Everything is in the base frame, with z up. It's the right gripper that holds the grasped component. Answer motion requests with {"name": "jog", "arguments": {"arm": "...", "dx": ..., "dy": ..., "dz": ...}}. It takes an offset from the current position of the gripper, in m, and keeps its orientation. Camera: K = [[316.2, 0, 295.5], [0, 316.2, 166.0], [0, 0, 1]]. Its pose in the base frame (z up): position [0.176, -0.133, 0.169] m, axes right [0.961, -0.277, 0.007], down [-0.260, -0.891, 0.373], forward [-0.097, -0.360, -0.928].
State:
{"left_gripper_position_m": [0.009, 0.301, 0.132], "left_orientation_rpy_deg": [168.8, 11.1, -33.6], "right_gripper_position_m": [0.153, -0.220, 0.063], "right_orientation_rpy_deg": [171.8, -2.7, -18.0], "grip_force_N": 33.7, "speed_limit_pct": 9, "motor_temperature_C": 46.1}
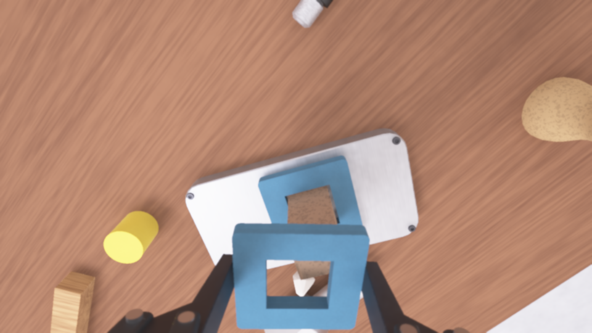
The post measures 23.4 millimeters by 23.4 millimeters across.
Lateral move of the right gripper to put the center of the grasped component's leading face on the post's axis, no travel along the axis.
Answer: {"name": "jog", "arguments": {"arm": "right", "dx": 0.009, "dy": -0.003, "dz": 0.000}}
